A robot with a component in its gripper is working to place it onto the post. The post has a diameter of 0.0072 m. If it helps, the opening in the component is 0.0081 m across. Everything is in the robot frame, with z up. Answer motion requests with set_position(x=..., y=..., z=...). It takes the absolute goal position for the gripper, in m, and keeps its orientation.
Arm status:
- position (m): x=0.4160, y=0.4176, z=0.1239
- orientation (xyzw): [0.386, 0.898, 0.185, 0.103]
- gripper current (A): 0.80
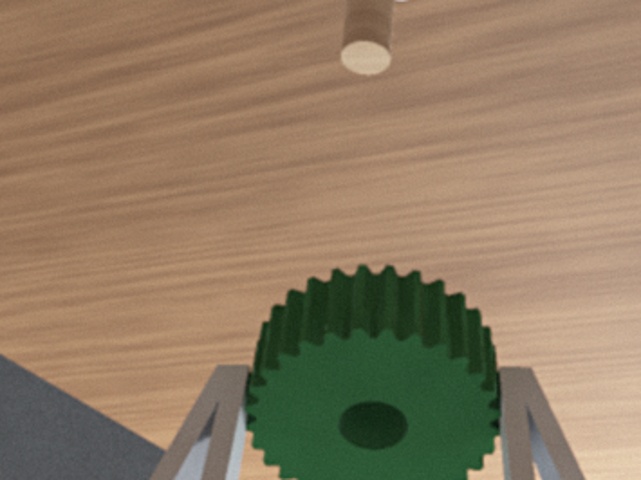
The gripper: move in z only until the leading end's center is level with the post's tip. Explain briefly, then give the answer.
Now at x=0.4160, y=0.4176, z=0.1239
Move by x=0.0000, y=0.0000, z=-0.0476
x: 0.4160 + 0.0000 = 0.4160
y: 0.4176 + 0.0000 = 0.4176
z: 0.1239 - 0.0476 = 0.0763
=> set_position(x=0.4160, y=0.4176, z=0.0763)

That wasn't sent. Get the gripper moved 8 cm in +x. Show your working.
Now at x=0.4160, y=0.4176, z=0.1239
Move by x=0.0800, y=0.0000, z=0.0000
x: 0.4160 + 0.0800 = 0.4960
y: 0.4176 + 0.0000 = 0.4176
z: 0.1239 + 0.0000 = 0.1239
=> set_position(x=0.4960, y=0.4176, z=0.1239)
